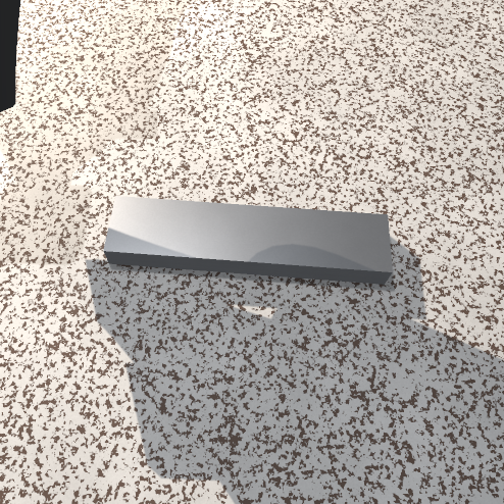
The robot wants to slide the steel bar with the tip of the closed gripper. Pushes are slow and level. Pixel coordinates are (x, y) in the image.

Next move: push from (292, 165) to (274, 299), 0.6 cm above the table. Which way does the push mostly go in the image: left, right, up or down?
down

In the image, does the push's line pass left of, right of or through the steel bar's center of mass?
Right of it

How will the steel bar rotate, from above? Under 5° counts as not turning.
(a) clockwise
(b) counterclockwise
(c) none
a
